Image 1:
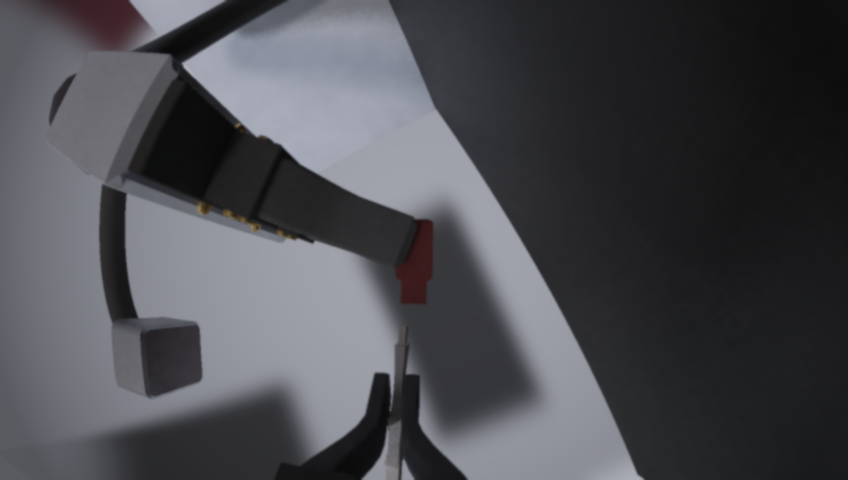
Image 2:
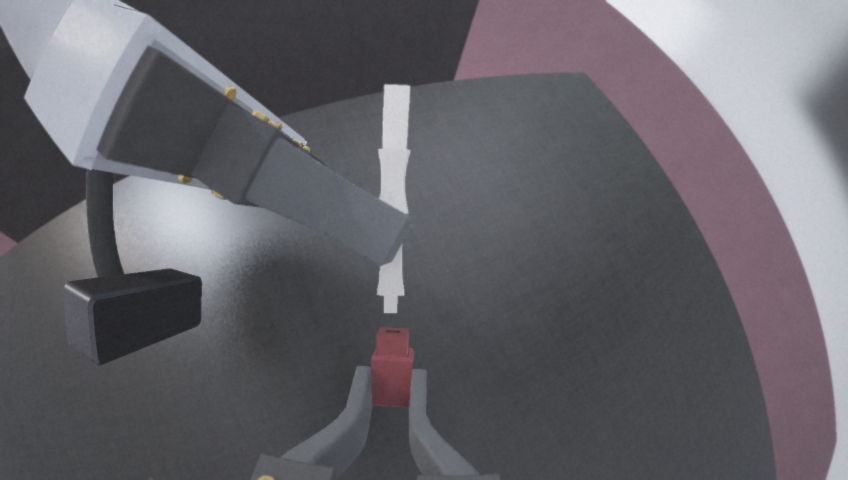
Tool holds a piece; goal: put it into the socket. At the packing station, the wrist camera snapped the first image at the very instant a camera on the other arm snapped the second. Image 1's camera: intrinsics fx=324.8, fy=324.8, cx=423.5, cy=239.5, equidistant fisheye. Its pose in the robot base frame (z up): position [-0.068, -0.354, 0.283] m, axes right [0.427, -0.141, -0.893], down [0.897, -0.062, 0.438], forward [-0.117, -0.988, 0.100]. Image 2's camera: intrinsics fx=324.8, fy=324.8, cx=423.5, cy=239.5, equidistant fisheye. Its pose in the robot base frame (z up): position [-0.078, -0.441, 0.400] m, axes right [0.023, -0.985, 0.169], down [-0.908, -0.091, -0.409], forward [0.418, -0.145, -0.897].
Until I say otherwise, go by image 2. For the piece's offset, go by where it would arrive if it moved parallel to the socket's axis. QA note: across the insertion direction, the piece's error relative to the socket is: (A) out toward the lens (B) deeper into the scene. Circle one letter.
A
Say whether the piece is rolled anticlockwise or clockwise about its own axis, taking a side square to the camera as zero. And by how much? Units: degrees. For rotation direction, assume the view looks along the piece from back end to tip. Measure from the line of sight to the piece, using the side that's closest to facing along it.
Unclear from this view: probably between 7.0° clockwise and 30.0° anticlockwise. I'd look again from closer, or from another side.
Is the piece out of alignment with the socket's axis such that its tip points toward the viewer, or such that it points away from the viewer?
away
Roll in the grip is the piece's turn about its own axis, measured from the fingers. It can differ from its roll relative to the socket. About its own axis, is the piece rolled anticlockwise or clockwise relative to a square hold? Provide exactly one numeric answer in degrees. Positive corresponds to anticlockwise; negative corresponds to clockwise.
5.6
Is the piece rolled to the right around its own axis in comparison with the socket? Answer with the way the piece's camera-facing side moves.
yes
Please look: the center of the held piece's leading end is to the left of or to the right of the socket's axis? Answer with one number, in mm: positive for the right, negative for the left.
-1
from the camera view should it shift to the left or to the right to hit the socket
to the right
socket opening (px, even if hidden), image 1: [413, 303]
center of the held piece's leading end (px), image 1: [403, 325]
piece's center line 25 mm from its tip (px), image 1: [398, 404]
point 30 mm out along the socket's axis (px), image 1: [411, 399]
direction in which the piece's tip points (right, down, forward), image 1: [0.08, -0.99, 0.13]
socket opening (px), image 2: [393, 331]
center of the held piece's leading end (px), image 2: [390, 312]
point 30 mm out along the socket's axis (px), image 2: [395, 230]
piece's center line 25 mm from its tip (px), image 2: [391, 224]
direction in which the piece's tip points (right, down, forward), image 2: [-0.03, 1.00, 0.09]
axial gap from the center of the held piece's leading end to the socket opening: 7 mm
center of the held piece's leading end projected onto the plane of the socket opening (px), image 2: [390, 334]
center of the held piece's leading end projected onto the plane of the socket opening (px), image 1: [404, 302]
